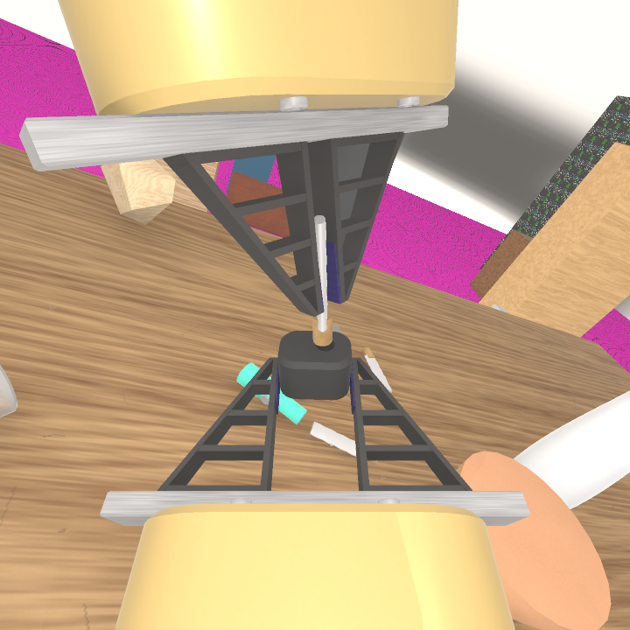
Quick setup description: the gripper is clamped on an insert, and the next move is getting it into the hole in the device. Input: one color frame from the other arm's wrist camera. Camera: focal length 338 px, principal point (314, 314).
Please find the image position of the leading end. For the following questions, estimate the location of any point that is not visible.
(322, 340)
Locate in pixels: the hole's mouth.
(325, 344)
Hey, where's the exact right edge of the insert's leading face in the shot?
(332, 340)
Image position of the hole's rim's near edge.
(325, 350)
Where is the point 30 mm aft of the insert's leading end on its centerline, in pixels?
(320, 252)
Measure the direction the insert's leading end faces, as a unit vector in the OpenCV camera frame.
[0.03, 0.85, 0.52]
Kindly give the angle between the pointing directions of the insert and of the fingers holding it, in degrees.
7.7 degrees
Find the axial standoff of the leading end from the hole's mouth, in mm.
3.9 mm
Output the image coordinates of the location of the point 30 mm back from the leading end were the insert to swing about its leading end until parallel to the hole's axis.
(325, 256)
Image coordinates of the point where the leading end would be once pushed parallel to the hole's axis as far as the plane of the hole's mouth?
(322, 349)
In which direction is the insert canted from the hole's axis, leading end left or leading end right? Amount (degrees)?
right, 2.6 degrees
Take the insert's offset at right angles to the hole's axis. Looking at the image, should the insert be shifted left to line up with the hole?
No
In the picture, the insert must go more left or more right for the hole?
More right
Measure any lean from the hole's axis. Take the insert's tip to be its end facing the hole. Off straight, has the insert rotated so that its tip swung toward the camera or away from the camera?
Toward the camera
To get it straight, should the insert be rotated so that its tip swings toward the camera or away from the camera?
Away from the camera
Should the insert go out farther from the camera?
Yes
